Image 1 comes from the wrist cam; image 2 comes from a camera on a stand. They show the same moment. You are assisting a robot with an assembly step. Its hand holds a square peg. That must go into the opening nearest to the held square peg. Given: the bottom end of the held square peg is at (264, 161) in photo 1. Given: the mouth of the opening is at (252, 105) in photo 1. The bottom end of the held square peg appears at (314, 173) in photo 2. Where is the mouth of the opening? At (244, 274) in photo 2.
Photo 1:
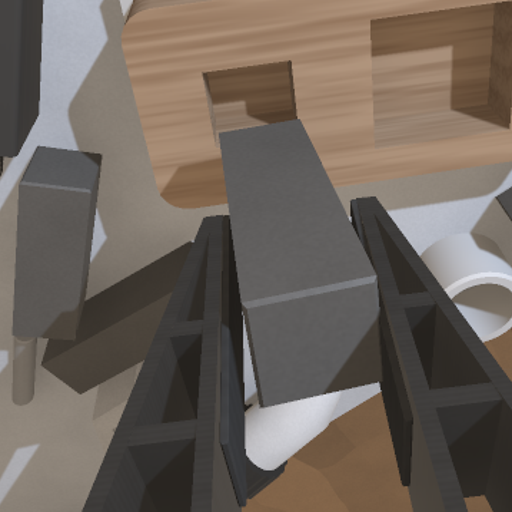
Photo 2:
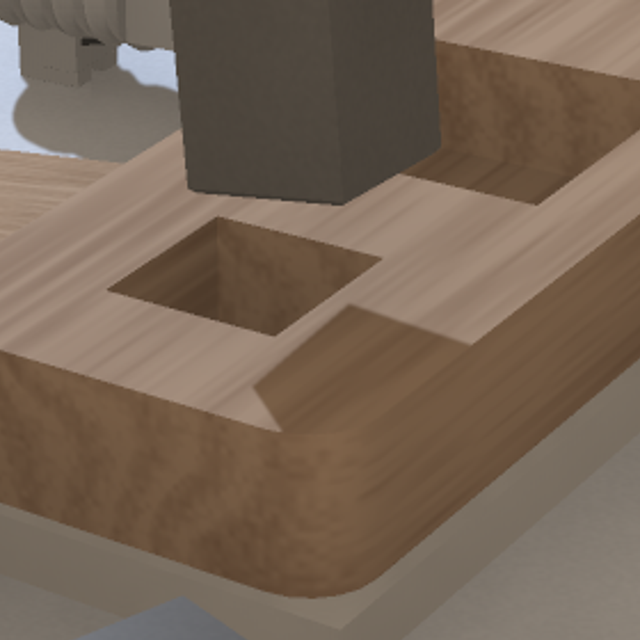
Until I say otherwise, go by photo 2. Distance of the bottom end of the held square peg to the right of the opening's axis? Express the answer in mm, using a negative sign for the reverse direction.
6.3

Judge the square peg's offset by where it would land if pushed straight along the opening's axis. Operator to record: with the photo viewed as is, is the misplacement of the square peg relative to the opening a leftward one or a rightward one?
Rightward

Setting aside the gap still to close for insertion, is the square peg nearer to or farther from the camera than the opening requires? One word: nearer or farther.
nearer

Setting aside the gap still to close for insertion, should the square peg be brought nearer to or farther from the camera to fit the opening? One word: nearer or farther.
farther

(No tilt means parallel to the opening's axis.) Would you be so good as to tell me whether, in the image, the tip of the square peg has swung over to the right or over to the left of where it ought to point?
It has swung 5° over to the right.

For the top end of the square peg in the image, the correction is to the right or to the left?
right

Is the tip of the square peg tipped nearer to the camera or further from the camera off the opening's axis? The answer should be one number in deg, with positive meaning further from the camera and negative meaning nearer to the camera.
-7

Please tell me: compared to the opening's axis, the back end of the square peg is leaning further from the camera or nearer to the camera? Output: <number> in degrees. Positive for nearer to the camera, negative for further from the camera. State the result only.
-7
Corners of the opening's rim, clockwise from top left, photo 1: (201, 72), (291, 60), (299, 135), (215, 148)
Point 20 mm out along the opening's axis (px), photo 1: (258, 158)
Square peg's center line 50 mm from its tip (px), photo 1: (315, 338)
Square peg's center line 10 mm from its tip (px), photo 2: (306, 64)
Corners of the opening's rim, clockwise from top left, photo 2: (104, 290), (217, 216), (384, 258), (274, 337)
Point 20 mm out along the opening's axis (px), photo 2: (243, 71)
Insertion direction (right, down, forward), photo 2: [0.09, 0.83, 0.55]
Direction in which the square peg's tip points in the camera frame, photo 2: [0.15, 0.89, 0.42]
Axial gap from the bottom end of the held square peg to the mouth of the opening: 11.3 mm
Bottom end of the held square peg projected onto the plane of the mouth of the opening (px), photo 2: (314, 287)
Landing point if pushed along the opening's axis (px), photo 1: (260, 132)

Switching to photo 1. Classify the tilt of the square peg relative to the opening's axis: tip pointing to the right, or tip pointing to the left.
Left

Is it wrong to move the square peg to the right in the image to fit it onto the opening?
Yes

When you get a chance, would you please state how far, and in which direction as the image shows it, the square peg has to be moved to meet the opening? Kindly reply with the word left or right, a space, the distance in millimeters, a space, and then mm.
left 1.0 mm
